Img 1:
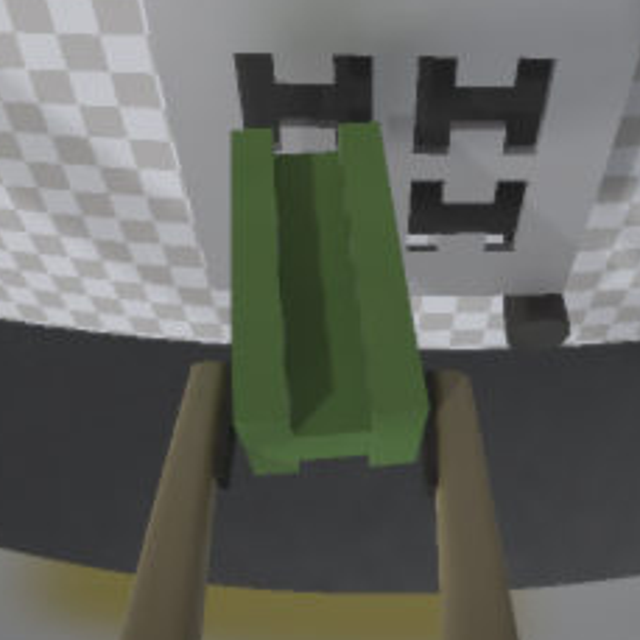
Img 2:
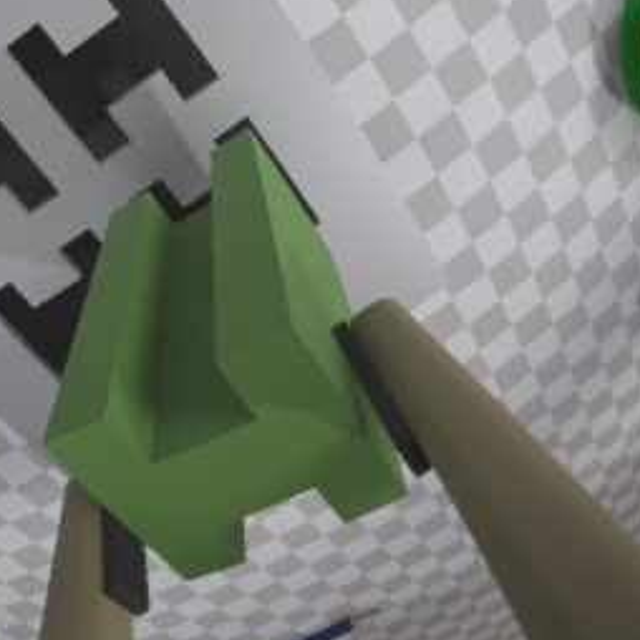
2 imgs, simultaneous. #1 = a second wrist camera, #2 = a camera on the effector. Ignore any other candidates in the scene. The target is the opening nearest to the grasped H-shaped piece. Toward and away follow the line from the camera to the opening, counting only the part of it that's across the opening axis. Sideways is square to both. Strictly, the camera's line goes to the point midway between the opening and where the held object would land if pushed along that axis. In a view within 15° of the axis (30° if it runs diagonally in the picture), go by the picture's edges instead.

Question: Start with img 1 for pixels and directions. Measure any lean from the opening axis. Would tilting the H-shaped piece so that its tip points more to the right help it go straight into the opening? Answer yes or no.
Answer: yes
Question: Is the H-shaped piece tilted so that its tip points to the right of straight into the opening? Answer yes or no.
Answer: no
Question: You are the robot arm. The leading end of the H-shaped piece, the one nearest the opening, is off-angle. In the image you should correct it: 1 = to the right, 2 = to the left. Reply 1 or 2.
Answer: 1
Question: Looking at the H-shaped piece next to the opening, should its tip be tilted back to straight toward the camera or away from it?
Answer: Its tip should be tilted back away from the camera.
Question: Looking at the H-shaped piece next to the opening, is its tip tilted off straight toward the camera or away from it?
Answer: Its tip is tilted off toward the camera.
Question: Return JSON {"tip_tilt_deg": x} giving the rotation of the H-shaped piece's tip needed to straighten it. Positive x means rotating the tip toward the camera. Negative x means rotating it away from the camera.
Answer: {"tip_tilt_deg": -3}
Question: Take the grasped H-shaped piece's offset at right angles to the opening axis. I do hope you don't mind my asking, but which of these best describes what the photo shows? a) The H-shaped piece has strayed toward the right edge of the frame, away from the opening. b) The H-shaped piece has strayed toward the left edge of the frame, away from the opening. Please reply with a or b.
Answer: a
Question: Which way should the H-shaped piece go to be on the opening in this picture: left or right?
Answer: left
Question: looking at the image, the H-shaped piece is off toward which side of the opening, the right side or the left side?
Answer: the right side
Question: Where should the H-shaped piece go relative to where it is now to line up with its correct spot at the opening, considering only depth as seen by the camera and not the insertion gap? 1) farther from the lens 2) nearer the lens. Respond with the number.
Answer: 2
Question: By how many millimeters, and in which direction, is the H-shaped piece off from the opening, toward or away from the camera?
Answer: 4.2 mm away from the camera
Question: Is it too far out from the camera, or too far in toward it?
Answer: Too far out from the camera, 4.2 mm.
